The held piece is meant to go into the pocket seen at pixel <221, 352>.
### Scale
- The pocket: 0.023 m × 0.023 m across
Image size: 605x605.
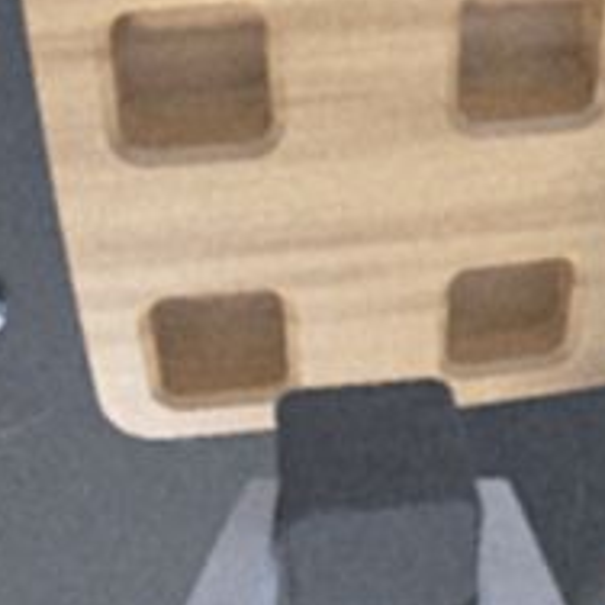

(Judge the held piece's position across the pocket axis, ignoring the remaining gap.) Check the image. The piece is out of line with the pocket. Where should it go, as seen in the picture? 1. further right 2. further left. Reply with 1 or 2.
2

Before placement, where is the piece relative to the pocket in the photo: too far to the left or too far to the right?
It's too far to the right.

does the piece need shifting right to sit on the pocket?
no

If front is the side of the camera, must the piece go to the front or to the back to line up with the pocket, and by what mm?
To the back, 19 mm.

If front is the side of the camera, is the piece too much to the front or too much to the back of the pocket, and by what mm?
Too much to the front, 19 mm.

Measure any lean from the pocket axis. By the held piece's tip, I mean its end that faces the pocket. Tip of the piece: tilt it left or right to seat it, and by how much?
Left by 3°
